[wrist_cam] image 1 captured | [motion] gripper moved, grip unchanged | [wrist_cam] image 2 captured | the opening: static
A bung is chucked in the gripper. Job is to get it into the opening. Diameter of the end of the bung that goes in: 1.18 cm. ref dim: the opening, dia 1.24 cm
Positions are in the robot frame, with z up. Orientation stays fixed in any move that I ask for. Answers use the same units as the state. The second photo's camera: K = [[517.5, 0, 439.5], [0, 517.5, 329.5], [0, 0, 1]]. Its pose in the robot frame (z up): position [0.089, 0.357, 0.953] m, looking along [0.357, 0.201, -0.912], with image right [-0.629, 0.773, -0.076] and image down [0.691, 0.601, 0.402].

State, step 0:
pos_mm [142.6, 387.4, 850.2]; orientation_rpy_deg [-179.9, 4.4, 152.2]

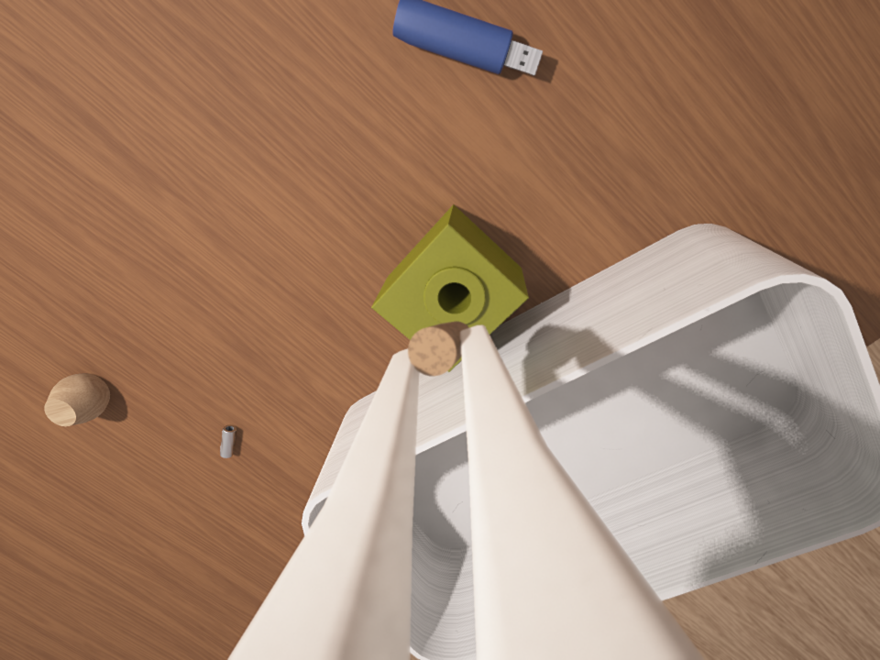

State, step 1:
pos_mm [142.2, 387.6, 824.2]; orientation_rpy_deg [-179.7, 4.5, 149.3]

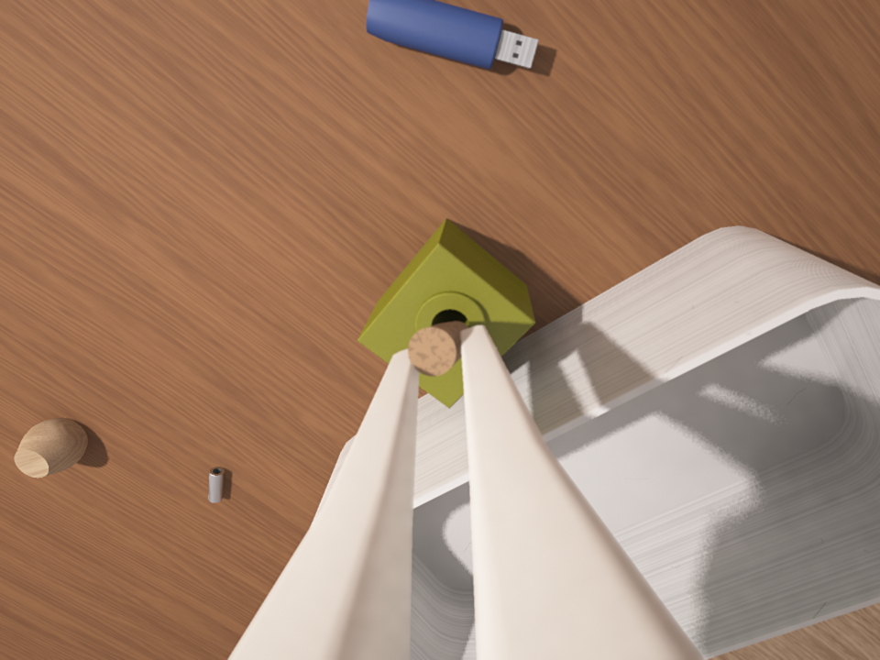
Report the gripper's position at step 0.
[142.6, 387.4, 850.2]

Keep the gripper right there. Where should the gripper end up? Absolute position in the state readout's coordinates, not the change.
[142.2, 387.6, 824.2]
